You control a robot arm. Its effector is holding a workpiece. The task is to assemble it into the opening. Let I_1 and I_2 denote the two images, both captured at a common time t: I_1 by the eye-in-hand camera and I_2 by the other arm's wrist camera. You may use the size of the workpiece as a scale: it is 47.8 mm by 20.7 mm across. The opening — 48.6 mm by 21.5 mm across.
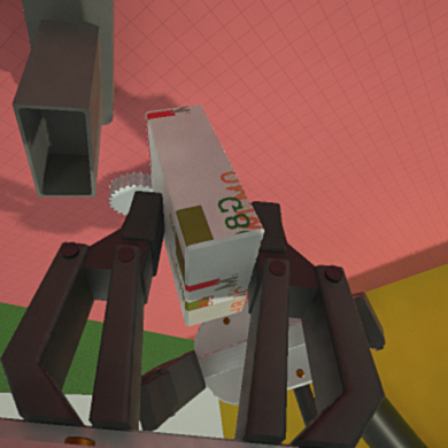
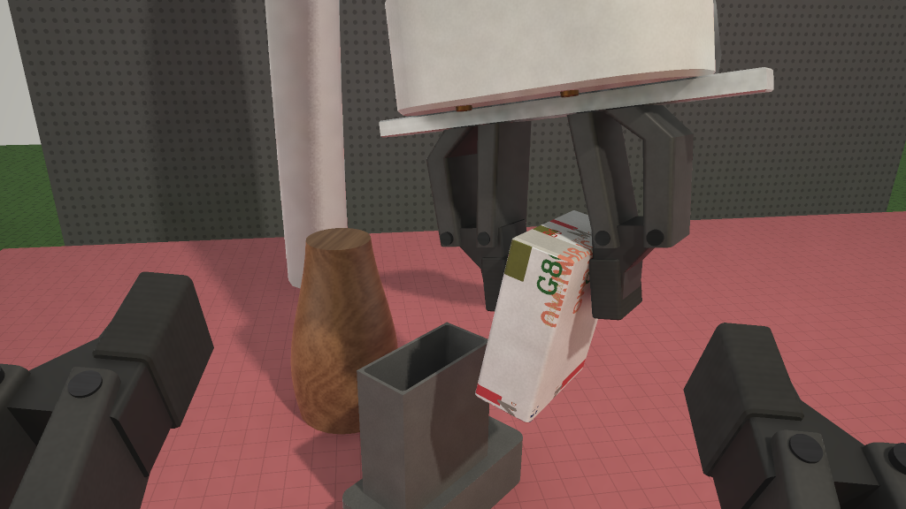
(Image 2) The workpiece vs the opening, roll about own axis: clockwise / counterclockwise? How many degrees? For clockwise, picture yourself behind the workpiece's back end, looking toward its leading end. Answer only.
counterclockwise, 8°

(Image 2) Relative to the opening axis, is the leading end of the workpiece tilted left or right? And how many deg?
left, 10°

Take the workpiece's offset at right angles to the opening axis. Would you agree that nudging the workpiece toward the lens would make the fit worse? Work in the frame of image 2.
Yes
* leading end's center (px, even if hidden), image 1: (175, 156)
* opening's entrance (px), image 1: (60, 158)
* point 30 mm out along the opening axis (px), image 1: (48, 223)
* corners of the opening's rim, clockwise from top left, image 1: (17, 107), (85, 111), (92, 195), (40, 195)
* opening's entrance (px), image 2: (427, 354)
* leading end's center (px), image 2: (531, 381)
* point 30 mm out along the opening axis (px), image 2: (426, 284)
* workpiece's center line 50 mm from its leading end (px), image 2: (567, 253)
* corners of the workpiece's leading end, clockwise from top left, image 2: (476, 396), (536, 347), (580, 368), (526, 423)
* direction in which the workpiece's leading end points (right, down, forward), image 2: [-0.18, 0.91, 0.38]
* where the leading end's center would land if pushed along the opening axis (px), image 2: (531, 390)
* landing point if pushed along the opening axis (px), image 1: (174, 150)
